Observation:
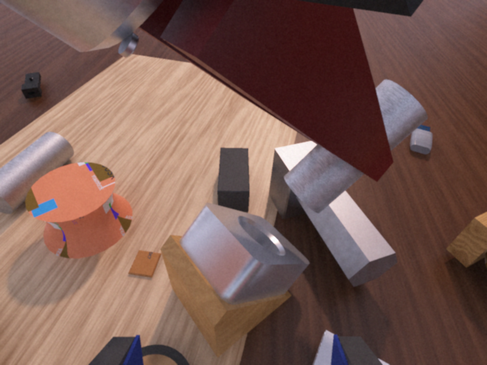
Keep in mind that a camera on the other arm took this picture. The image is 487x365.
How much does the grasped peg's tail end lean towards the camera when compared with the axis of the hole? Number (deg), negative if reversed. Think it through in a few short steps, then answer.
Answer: If it were straight, the grasped peg would be seen about 86° from end-on
It's seen about 80° from end-on
Its tail end leans 86 - 80 = 6° towards the camera, so its leading end points away from the camera
Final answer: 6
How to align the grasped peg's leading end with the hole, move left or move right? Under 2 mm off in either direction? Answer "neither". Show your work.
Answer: Leading end at [301, 194], hole at [261, 234]
Gap along the axis ≈ 29.7 mm
Pushed straight in, it lands at [267, 237]
Its miss has a component of 6.6 px right
Scale that way ≈ 1.91 px/mm
Offset = 6.6 / 1.91 = 3.5 mm
Final answer: Left
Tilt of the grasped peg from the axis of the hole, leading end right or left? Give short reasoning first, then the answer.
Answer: Leading end at [301, 194]
50 mm back along its center line: [379, 123]
If it were straight, that would be at [364, 114]
The difference has a component of 16.8 px right
At about 2.12 px/mm, that's 16.8 / 2.12 = 7.9 mm
Its tail end leans asin(7.9 / 50) = 9° that way, so its leading end points left
Final answer: Left
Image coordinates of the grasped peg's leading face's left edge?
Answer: [284, 176]
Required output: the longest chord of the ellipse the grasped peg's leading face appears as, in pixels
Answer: 51 px
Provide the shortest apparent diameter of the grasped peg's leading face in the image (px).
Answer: 9 px
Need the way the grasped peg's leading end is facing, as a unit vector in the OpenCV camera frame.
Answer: [-0.68, 0.68, 0.28]
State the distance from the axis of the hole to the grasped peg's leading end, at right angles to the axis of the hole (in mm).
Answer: 4.5 mm
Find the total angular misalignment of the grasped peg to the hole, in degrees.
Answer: 11 deg
